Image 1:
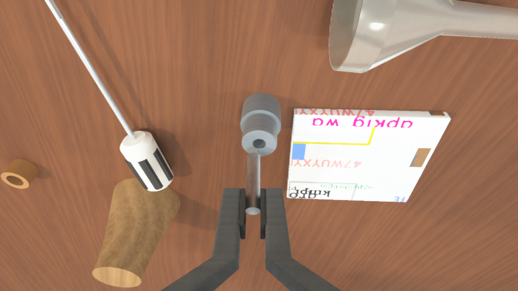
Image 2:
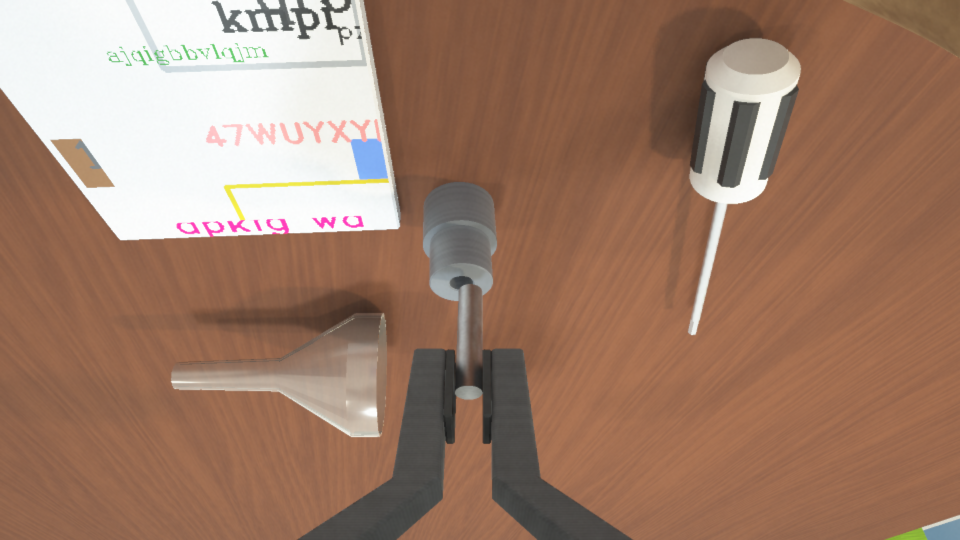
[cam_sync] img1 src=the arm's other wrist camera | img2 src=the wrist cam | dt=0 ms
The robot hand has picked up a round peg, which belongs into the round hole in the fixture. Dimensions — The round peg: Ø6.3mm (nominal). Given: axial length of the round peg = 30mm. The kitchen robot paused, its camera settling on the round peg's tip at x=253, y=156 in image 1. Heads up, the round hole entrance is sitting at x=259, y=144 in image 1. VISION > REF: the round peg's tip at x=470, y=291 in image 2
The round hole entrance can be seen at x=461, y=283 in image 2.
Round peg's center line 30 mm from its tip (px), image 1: x=252, y=210
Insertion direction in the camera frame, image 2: [-0.05, -0.79, 0.61]

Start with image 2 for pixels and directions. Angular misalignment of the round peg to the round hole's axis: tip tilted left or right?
Right

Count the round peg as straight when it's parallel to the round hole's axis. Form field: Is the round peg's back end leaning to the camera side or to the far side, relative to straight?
The back end leans 5° to the camera side.

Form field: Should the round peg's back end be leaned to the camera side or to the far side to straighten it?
The back end should be leaned 5° to the far side.
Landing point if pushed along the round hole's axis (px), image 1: x=254, y=149
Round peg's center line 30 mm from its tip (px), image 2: x=468, y=391
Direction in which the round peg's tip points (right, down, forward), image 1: [0.00, -0.74, 0.67]

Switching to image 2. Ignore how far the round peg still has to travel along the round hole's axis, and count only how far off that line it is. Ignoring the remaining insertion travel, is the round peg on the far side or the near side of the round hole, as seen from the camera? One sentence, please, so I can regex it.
It is on the near side.

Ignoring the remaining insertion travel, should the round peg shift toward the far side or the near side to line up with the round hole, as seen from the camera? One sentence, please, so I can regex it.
It should shift toward the far side.
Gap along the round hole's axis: 5.3 mm
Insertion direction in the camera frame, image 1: [0.05, -0.68, 0.73]
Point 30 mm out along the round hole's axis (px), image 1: x=255, y=192
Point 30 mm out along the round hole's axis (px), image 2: x=464, y=382
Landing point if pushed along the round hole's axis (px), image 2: x=469, y=276
